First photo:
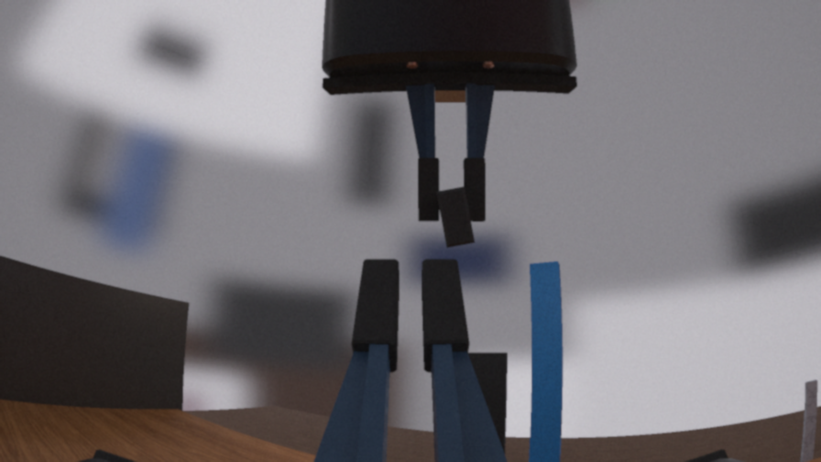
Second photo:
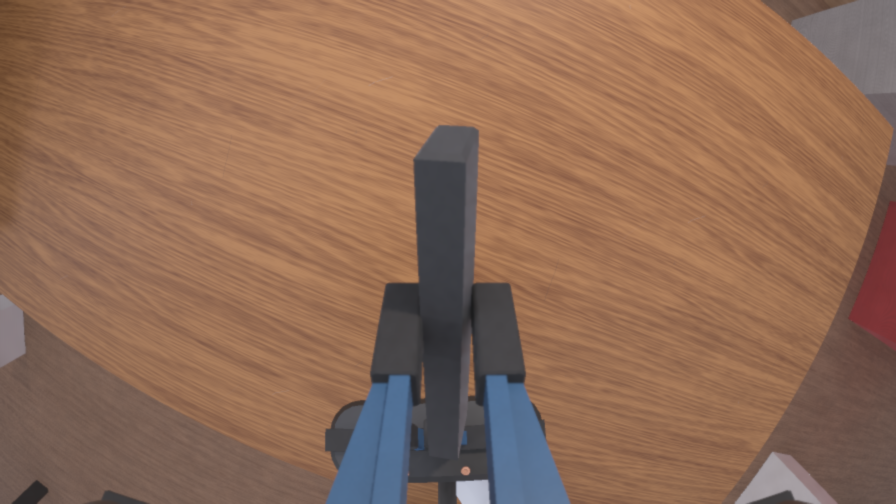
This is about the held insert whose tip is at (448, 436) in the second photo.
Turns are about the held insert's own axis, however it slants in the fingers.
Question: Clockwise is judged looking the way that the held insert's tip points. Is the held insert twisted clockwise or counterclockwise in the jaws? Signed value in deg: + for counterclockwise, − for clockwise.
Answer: -11
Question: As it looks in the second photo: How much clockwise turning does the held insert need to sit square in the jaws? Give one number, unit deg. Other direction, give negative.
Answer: -11
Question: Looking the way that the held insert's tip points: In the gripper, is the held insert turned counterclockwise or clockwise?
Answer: clockwise
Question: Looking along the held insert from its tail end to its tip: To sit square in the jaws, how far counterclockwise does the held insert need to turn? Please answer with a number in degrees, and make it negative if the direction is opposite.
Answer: +11
